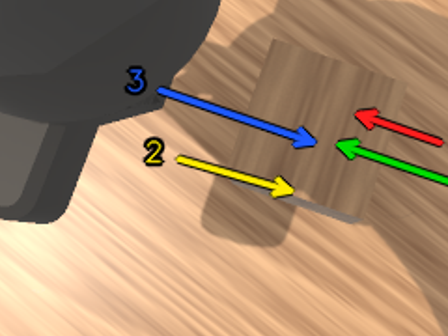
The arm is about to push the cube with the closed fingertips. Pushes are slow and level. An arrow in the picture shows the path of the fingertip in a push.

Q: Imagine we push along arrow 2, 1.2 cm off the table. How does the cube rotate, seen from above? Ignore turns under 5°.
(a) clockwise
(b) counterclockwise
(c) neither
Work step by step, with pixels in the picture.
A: The push goes from [179, 159] to [290, 190].
In the picture, it goes mostly right.
The center of mass is at [314, 137]. Projected to the push's height, it's at [312, 141].
The push's line passes below the center of mass.
Pushing right, below the center of mass, turns it counterclockwise.
Answer: b
